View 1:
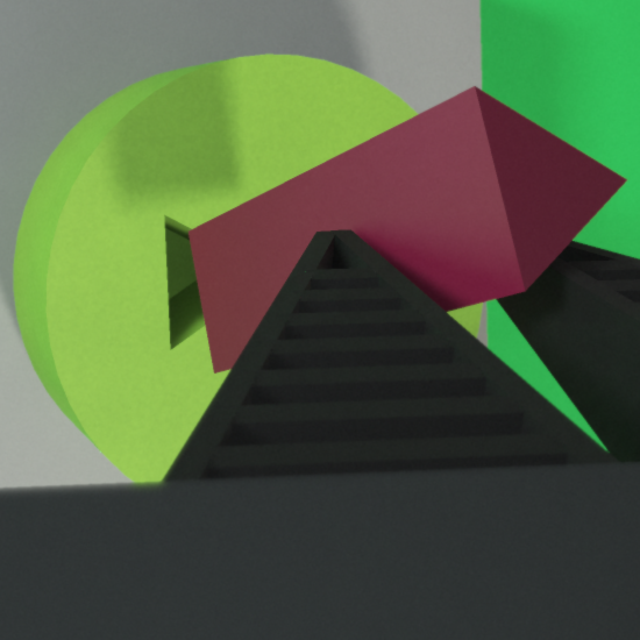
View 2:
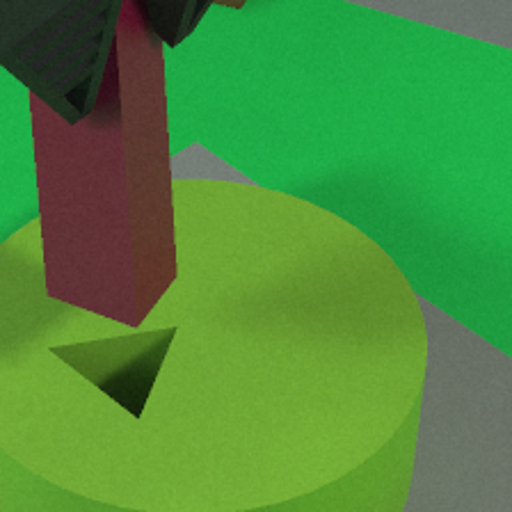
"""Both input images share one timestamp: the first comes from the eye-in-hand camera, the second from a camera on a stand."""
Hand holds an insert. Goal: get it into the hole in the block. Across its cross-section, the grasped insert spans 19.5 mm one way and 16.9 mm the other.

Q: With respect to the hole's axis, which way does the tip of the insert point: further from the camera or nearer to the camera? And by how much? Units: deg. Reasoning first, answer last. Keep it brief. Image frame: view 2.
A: Tip at (120, 299)
30 mm back along its center line: (105, 96)
If it were straight, that would be at (118, 135)
The difference has a component of 51.8 px further from the camera
At about 4.77 px/mm, that's 51.8 / 4.77 = 10.9 mm
Its tail end leans asin(10.9 / 30) = 21° that way, so its tip points nearer to the camera
Answer: Nearer, 21 degrees
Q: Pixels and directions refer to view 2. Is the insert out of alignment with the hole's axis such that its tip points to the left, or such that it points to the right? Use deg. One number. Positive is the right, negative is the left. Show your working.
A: Tip at (120, 299)
30 mm back along its center line: (105, 96)
If it were straight, that would be at (118, 135)
The difference has a component of 13.4 px to the left
At about 7.34 px/mm, that's 13.4 / 7.34 = 1.8 mm
Its tail end leans asin(1.8 / 30) = 3° that way, so its tip points to the right
Answer: 3
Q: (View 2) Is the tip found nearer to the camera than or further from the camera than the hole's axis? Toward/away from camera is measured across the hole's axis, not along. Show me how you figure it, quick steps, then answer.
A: View 2: tip at (120, 299), hole at (121, 364)
View 1: tip at (236, 298), hole at (204, 279)
Let g be the gap along the axis, d the offset away from view 2's camera, and s the offset to the right in view 2
s ≈ 0.0 mm
In view 2 it looks 9.2 mm out along the axis: 0.71 g + 0.71 d = 9.2
In view 1 it looks 1.0 mm across the axis (down is positive): -0.94 d + 0.34 s = 1.0
Solving: g = 14.0 mm, d = -1.1 mm
Answer: Nearer
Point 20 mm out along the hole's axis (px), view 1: (258, 297)
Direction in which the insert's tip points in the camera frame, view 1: [-0.40, 0.26, 0.88]
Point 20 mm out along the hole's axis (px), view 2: (120, 264)
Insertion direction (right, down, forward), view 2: [0.02, 0.61, 0.79]
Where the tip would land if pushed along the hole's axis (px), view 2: (121, 369)
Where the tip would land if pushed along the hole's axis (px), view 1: (200, 285)
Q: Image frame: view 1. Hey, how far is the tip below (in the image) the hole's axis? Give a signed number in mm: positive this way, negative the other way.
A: 1.0
